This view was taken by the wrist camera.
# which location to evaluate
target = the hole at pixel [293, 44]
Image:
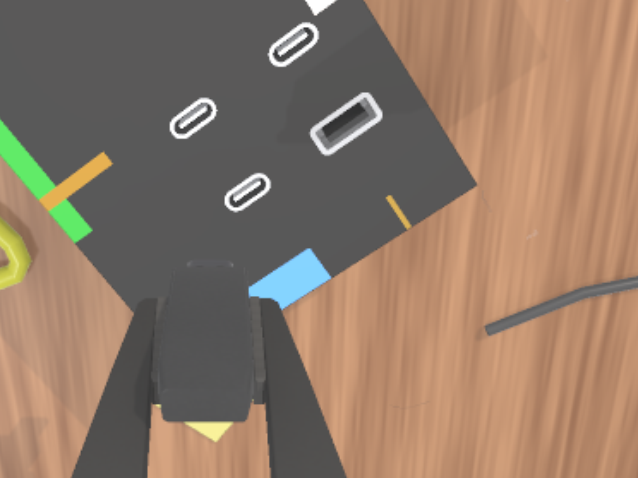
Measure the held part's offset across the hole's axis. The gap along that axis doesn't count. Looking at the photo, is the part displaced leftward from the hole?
Yes
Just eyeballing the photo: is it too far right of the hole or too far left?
It's too far left.
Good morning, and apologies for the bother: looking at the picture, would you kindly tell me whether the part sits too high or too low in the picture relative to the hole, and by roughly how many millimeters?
Too low, by 35 mm
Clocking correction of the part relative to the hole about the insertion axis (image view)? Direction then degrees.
CCW 36 deg
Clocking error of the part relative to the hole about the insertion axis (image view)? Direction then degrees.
CW 36 deg
